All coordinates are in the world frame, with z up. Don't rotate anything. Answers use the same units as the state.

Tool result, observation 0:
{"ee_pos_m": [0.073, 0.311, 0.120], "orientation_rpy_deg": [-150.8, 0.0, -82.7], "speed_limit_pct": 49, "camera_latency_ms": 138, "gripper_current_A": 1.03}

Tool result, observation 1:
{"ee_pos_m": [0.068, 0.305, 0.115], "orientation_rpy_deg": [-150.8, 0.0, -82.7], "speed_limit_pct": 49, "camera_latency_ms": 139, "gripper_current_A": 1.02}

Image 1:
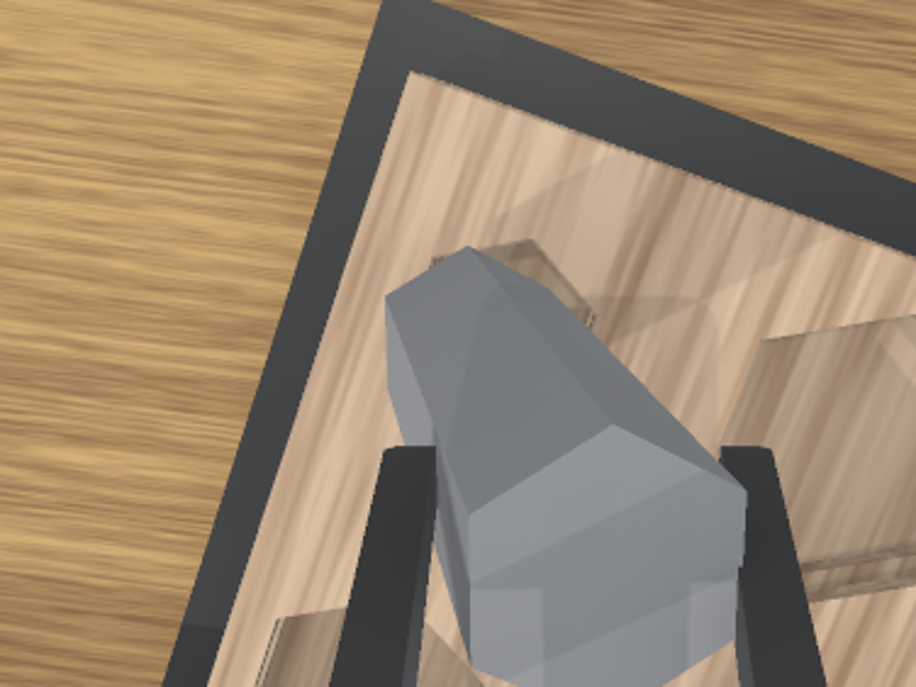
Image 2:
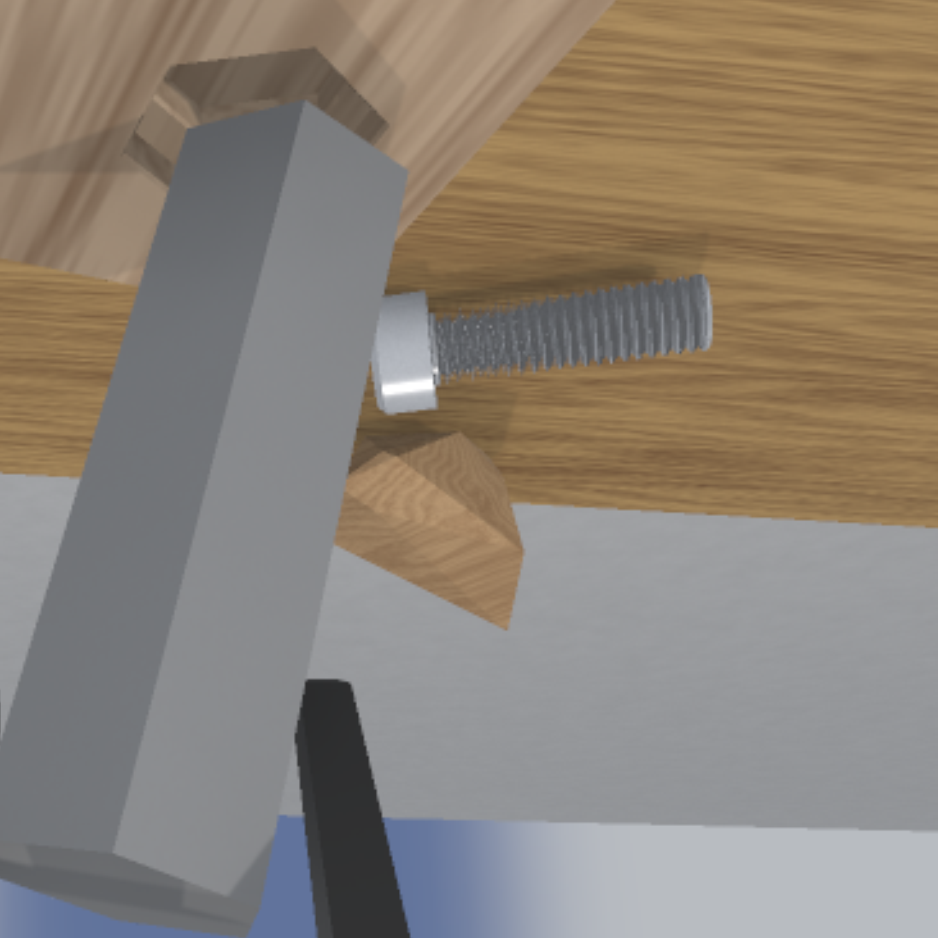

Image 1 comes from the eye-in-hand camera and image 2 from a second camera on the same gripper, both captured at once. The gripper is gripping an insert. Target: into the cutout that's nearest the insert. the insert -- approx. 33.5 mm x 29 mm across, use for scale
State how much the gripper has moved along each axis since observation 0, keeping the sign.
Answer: [-0.005, -0.006, -0.005]

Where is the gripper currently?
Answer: [0.068, 0.305, 0.115]

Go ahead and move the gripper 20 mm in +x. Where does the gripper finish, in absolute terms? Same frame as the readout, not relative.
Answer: [0.088, 0.305, 0.115]
